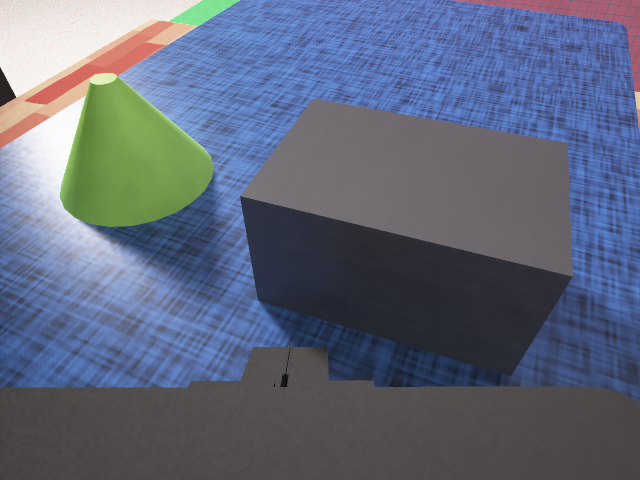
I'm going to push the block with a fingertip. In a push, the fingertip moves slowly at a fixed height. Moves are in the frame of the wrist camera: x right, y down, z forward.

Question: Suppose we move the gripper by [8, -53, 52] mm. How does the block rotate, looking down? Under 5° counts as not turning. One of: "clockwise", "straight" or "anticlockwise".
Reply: clockwise
